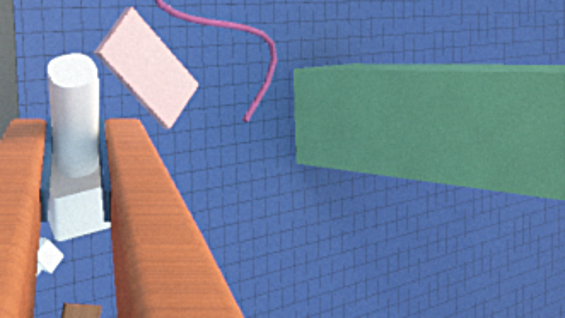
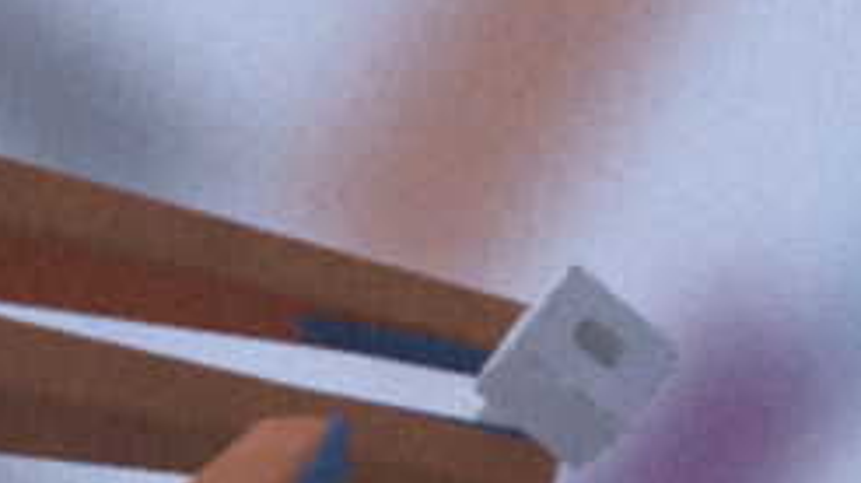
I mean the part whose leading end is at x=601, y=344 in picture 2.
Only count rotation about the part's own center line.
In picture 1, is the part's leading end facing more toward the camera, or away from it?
Away

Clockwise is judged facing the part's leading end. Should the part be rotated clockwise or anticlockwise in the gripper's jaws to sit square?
Anticlockwise
